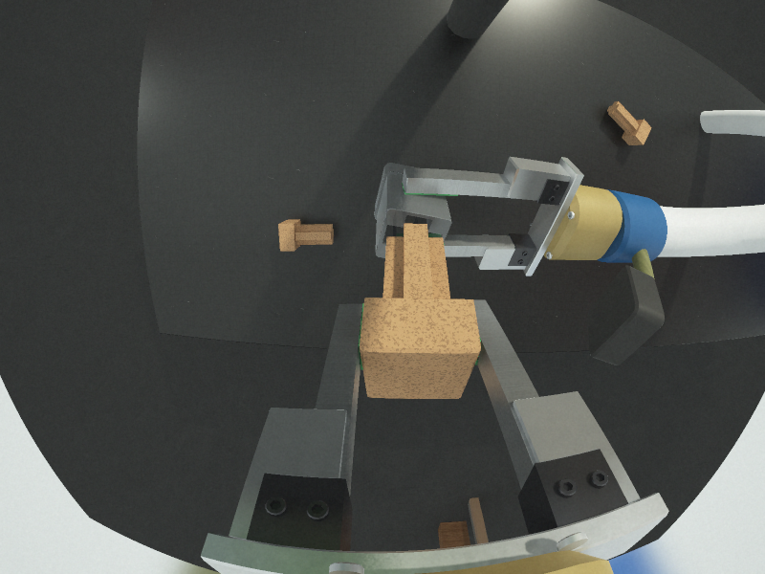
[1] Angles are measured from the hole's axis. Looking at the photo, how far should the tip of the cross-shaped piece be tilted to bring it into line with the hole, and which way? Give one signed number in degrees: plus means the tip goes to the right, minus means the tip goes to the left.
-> -2°
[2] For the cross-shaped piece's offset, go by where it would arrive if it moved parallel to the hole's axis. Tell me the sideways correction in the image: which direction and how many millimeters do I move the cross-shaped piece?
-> Left, 1 mm
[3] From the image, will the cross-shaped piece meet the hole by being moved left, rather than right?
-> Yes
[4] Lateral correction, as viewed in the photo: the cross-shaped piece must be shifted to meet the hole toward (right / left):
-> Left
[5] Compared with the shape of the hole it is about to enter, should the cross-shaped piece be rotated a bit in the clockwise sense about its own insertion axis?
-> Yes
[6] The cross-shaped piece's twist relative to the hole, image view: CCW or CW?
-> CCW
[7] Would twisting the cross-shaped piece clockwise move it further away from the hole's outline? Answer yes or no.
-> No
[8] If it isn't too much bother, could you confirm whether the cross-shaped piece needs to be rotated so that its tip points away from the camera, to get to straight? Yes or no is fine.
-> No
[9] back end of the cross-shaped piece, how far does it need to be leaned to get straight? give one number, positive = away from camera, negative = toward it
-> +2°
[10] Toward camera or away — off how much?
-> 5 mm toward the camera.
